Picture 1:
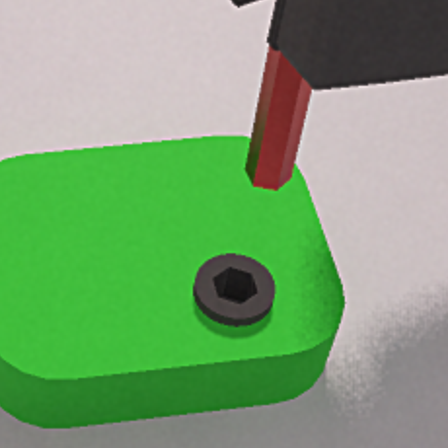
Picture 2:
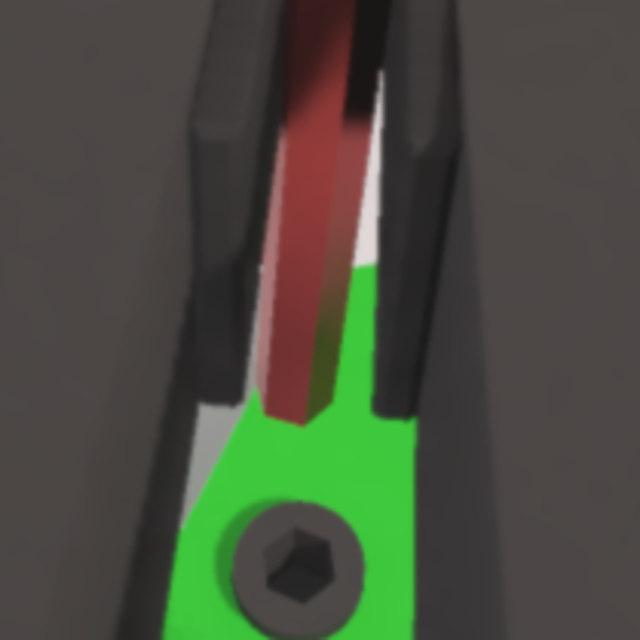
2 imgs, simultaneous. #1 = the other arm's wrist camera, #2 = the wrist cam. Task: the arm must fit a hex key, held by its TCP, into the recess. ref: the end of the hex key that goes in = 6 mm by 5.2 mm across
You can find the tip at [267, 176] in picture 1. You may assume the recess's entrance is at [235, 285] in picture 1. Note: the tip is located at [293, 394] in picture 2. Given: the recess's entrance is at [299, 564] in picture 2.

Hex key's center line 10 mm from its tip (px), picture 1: [279, 120]
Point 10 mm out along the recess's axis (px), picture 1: [245, 242]
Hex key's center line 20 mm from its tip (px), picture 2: [313, 211]
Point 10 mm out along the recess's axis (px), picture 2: [303, 504]
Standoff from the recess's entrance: 2.52 cm
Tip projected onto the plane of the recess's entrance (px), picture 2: [285, 561]
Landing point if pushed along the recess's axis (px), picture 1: [238, 291]
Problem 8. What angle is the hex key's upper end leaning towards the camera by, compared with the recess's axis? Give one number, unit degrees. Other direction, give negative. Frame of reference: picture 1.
-1
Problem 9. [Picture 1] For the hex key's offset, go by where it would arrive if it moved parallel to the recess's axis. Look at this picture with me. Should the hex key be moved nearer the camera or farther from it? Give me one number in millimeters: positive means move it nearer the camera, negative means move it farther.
-1.0 mm
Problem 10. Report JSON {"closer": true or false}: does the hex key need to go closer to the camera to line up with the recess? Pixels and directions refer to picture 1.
{"closer": false}
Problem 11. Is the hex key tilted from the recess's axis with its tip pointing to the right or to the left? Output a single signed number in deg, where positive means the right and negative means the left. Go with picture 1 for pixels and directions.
1
